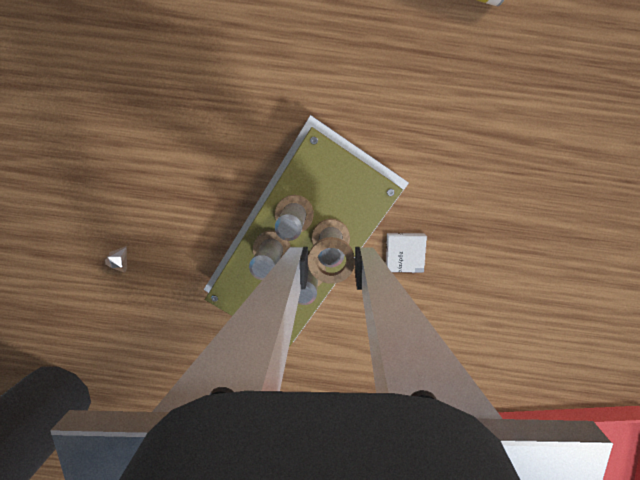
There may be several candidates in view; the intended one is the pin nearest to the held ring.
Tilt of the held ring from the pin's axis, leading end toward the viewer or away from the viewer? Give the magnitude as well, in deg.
toward, 1 degree

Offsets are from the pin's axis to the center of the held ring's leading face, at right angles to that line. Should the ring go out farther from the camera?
Yes

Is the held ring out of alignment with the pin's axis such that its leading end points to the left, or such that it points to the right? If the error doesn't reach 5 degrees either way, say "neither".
neither

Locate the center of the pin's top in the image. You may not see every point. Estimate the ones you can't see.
(330, 256)

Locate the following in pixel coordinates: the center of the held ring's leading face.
(331, 258)

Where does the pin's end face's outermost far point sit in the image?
(330, 265)

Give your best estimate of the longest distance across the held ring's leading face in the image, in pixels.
46 px

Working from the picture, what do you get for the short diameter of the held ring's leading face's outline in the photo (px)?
43 px

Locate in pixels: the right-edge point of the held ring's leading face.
(354, 259)

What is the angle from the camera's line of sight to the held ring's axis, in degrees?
20 degrees

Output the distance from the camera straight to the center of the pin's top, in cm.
19.2 cm

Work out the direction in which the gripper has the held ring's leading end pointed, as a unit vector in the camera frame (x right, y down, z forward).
[0.04, -0.29, 0.96]

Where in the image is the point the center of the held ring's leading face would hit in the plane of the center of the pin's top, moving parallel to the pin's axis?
(331, 253)

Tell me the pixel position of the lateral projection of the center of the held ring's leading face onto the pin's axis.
(330, 261)
